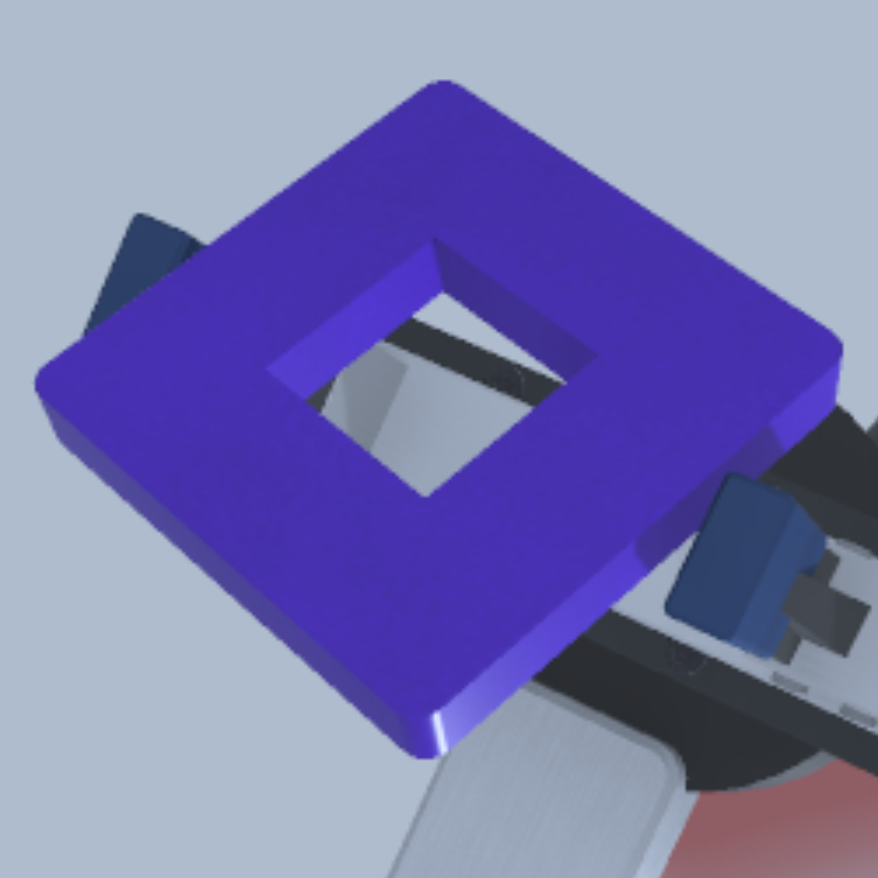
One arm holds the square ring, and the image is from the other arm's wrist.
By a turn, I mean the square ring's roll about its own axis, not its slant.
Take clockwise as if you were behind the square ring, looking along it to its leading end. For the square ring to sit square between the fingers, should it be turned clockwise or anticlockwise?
clockwise
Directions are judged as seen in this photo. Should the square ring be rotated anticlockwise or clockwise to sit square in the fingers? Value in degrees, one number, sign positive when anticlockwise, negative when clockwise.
15
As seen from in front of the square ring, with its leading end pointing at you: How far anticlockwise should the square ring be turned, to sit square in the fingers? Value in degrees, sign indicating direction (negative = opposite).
15
